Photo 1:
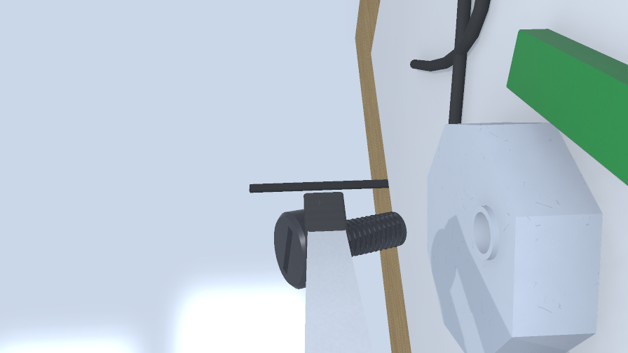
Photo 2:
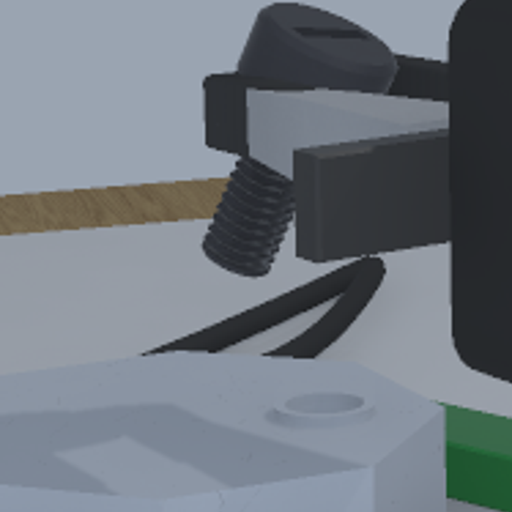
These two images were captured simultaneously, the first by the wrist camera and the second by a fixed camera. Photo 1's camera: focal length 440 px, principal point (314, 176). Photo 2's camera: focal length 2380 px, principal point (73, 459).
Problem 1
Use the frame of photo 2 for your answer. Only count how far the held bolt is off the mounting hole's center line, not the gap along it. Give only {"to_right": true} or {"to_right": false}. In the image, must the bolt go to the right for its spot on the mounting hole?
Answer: {"to_right": true}

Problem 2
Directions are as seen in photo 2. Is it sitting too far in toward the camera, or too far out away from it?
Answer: Too far out away from it

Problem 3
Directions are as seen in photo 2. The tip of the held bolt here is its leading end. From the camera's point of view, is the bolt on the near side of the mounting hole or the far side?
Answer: The far side.

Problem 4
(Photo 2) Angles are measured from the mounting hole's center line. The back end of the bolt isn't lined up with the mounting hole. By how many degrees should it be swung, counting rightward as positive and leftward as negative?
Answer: -24°

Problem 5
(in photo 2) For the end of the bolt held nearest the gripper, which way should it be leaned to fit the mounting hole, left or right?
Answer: left

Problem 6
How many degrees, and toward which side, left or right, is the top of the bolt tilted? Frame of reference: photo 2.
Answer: 24 degrees, right

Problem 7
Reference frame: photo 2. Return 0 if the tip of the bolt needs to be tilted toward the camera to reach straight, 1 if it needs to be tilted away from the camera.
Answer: 0

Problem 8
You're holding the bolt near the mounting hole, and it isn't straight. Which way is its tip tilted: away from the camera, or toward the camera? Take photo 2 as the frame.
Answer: away
